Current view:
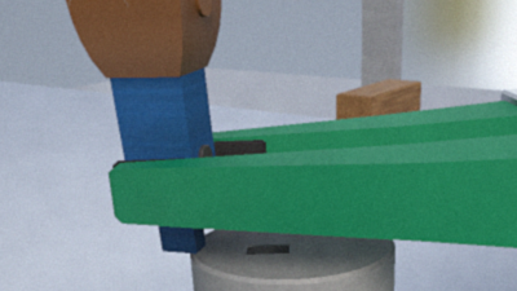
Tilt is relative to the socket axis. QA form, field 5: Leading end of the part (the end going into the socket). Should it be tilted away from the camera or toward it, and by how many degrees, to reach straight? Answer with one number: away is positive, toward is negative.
-3°
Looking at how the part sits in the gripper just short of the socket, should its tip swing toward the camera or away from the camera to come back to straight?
Its tip should swing 3° toward the camera.
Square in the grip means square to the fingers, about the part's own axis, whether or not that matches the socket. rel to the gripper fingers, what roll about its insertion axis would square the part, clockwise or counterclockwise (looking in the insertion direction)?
counterclockwise
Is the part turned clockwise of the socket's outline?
Yes.
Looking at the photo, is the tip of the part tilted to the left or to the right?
To the right.
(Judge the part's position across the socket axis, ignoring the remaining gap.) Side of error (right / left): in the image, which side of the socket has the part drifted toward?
Left
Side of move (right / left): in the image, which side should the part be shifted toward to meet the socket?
Right
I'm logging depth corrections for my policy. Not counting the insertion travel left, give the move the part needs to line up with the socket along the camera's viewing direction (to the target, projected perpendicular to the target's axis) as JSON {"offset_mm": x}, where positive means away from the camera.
{"offset_mm": -1.9}
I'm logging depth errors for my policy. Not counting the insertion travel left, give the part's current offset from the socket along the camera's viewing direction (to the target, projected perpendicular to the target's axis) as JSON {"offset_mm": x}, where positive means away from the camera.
{"offset_mm": 1.9}
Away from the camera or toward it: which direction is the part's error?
Away from the camera.
